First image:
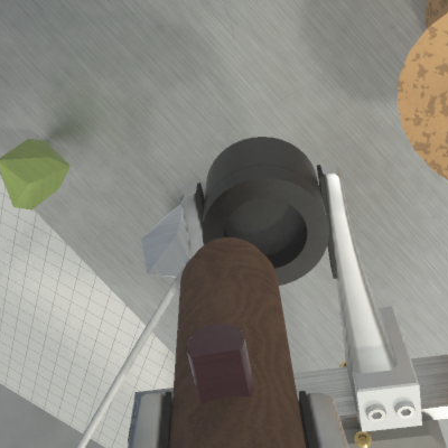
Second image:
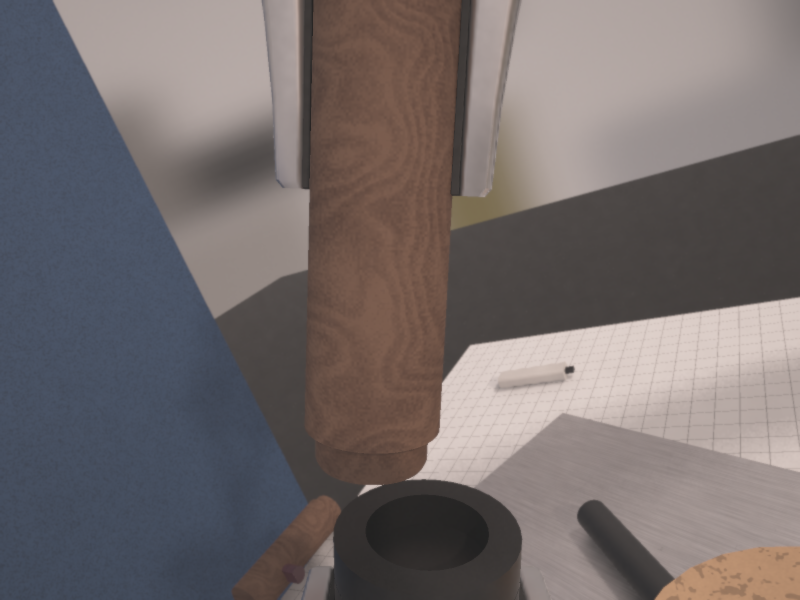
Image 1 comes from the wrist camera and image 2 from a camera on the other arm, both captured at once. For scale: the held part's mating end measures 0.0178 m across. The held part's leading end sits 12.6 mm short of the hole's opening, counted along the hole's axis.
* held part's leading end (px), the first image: (228, 270)
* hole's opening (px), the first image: (265, 234)
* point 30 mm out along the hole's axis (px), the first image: (272, 316)
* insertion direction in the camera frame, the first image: [0.03, -0.37, 0.93]
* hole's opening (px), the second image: (427, 528)
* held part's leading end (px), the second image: (371, 459)
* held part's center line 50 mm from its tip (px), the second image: (383, 136)
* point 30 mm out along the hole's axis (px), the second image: (428, 356)
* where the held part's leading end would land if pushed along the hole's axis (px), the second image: (372, 528)
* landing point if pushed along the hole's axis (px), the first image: (228, 239)
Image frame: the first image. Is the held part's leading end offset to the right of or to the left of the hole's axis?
left
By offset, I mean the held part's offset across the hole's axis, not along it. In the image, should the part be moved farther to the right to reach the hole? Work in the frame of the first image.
Yes
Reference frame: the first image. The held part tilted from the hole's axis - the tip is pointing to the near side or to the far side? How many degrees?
far side, 3.5°
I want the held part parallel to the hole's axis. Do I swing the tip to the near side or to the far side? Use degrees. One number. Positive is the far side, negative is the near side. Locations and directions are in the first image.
-3.5
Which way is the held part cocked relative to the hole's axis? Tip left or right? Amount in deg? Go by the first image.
left, 2.2°
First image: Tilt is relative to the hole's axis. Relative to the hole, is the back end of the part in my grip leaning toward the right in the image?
Yes
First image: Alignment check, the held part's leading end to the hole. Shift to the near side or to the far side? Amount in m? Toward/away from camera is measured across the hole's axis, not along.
near side, 0.0012 m
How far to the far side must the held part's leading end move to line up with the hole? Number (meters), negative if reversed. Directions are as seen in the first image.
-0.0012
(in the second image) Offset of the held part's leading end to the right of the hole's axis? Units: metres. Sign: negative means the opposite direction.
-0.0090
